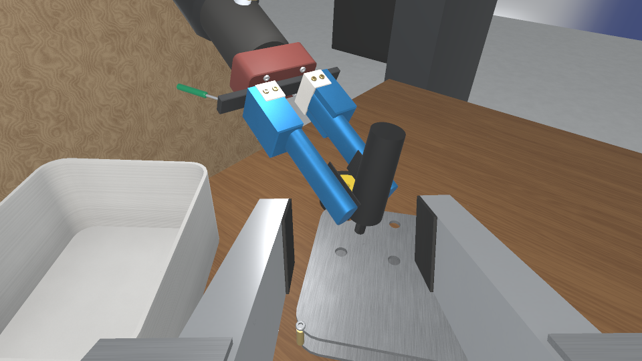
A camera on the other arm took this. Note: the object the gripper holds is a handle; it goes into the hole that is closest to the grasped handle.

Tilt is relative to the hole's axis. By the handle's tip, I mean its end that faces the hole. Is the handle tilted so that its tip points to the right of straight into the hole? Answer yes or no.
no
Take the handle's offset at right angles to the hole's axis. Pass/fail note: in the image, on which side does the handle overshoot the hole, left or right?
Right
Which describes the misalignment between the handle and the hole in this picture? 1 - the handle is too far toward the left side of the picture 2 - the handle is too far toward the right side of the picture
2
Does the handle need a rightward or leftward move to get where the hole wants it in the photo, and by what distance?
Leftward, 12.0 mm
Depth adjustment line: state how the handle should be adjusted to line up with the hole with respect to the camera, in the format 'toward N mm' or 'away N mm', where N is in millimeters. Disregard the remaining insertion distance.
toward 6.4 mm
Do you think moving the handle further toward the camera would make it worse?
No
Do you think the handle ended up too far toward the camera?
No
